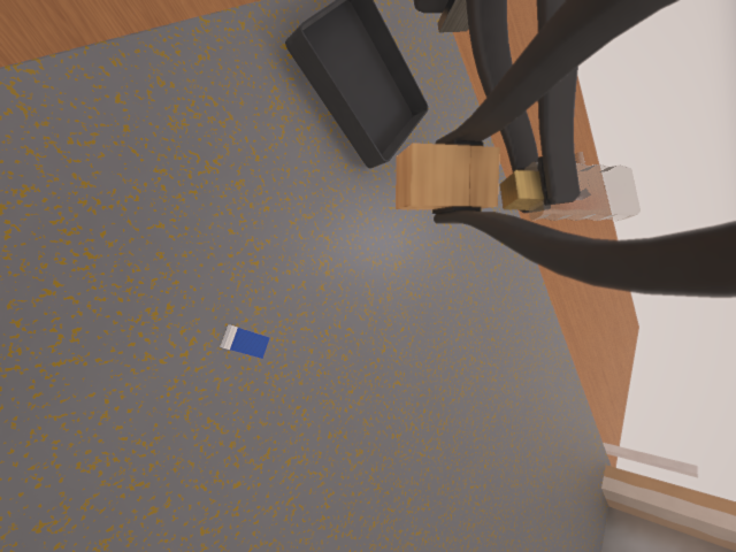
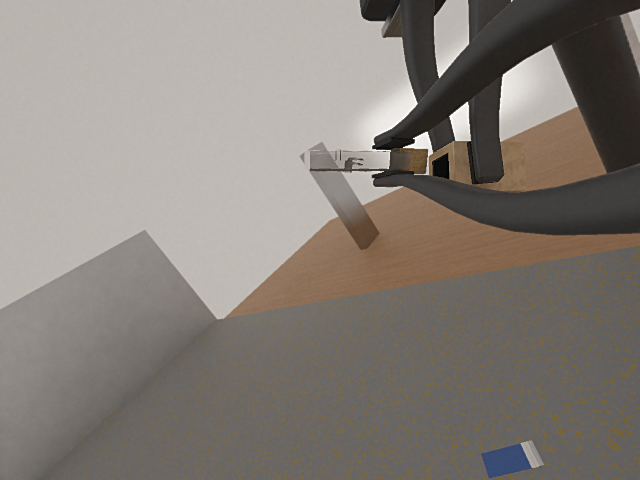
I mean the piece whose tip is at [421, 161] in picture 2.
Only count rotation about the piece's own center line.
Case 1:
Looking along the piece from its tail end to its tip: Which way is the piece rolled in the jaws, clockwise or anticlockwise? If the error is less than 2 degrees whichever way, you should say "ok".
Clockwise

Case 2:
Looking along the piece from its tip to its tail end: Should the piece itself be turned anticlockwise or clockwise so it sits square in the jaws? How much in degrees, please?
Clockwise, 10 degrees

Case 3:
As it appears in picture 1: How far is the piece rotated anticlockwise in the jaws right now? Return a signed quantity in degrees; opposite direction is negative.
10

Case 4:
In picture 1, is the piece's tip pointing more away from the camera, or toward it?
Toward
